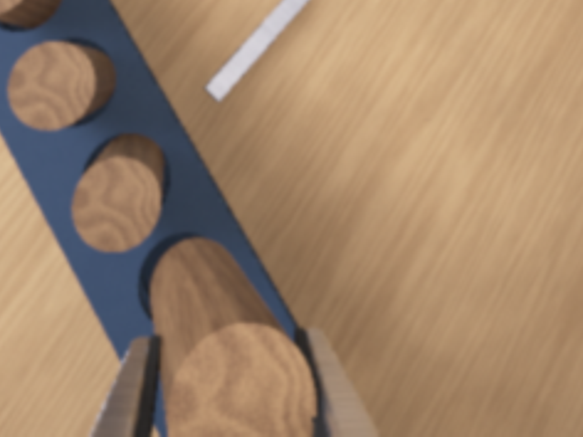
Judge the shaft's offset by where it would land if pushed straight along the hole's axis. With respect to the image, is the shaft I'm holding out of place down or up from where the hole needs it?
up

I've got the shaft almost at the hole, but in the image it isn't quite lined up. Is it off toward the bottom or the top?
top

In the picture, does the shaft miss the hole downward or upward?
It misses upward in the picture.

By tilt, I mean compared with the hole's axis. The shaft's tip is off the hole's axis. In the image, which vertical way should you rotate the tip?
Up

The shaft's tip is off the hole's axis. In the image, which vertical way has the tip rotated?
Down

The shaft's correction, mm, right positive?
-2.2 mm

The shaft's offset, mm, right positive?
2.2 mm

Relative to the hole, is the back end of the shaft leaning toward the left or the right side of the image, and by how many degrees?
Toward the right side, 3 degrees
